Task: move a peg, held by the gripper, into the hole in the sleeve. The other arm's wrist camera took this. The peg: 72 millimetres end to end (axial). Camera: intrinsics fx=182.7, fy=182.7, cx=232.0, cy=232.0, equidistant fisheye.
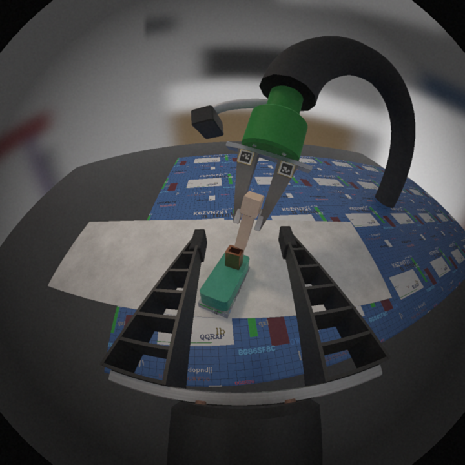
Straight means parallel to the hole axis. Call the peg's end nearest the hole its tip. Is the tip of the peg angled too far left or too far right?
Too far left
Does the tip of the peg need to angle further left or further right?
Further right
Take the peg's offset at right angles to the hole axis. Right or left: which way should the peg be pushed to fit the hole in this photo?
It should be pushed to the left.
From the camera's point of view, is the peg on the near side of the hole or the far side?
The far side.
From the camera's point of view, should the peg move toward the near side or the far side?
Toward the near side.
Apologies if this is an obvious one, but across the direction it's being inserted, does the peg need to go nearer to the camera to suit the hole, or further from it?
nearer
